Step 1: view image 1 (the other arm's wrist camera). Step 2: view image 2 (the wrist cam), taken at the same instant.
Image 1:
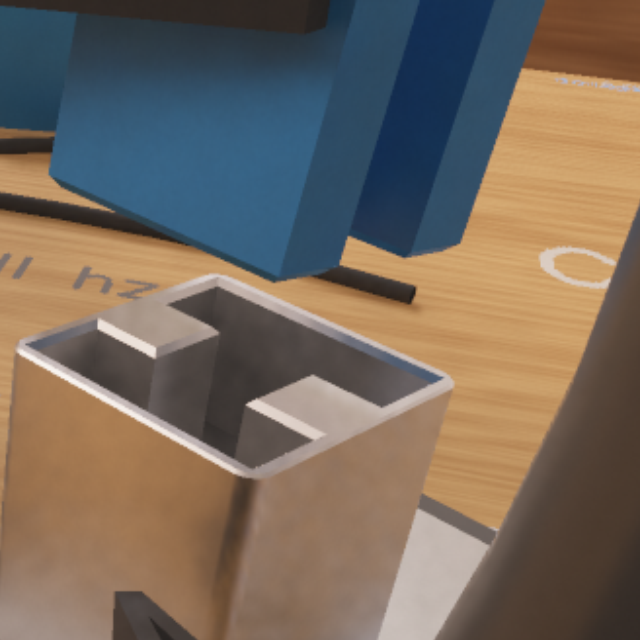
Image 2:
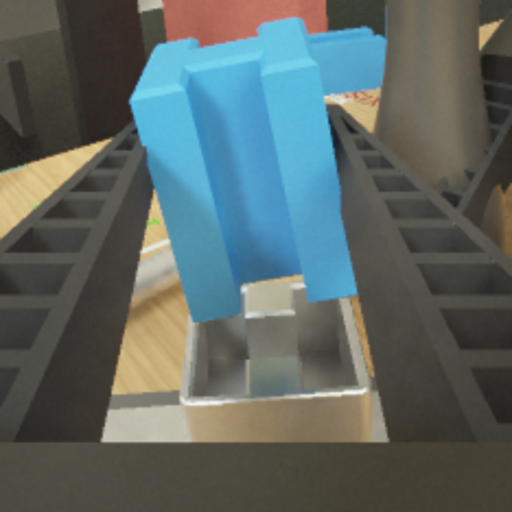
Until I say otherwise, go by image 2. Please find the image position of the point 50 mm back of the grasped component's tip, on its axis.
(225, 53)
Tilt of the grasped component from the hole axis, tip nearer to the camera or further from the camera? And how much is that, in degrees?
0°
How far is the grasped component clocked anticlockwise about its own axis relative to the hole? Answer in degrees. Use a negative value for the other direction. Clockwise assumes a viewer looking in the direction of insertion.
-1
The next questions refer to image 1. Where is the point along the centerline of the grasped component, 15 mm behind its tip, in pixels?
(287, 83)
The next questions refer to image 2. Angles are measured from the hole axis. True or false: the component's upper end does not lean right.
true
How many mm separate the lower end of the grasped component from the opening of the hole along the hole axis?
18 mm
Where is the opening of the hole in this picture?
(271, 333)
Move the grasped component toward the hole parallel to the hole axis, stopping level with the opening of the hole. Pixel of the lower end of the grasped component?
(278, 332)
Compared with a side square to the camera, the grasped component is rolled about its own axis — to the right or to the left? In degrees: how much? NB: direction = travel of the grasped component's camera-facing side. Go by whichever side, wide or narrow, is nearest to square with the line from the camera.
Left, 5°
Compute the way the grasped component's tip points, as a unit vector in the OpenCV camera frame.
[0.20, 0.92, 0.33]
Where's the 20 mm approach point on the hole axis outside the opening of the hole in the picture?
(265, 259)
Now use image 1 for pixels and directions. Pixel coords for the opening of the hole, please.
(233, 361)
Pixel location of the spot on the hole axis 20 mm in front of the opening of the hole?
(262, 203)
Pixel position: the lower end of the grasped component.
(251, 219)
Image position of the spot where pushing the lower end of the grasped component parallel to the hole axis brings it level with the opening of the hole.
(224, 364)
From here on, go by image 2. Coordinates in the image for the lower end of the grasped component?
(272, 265)
